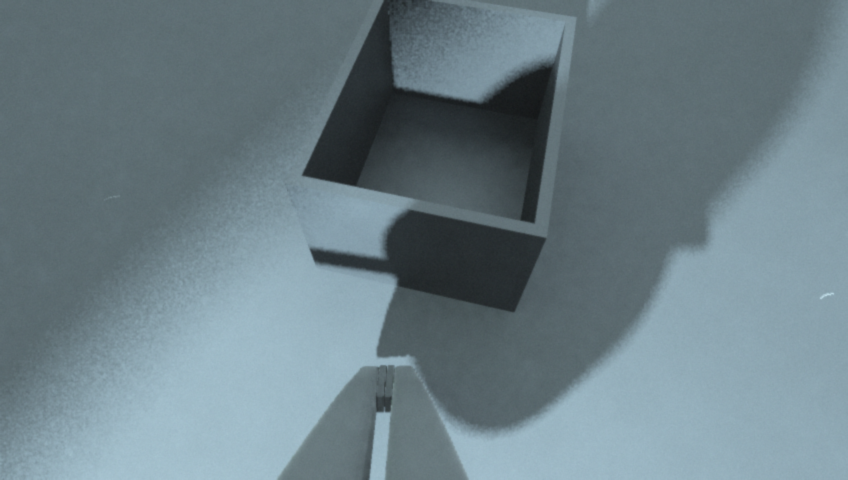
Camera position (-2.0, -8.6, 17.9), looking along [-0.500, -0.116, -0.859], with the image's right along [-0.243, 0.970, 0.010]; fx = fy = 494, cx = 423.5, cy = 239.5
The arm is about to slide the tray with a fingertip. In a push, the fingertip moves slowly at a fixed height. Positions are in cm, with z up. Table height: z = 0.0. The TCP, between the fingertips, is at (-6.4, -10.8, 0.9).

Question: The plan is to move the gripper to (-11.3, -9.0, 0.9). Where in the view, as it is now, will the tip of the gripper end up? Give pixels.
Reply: (467, 264)

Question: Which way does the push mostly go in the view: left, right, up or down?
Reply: up

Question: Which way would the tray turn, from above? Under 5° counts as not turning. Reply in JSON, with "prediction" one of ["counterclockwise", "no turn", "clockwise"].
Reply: {"prediction": "counterclockwise"}
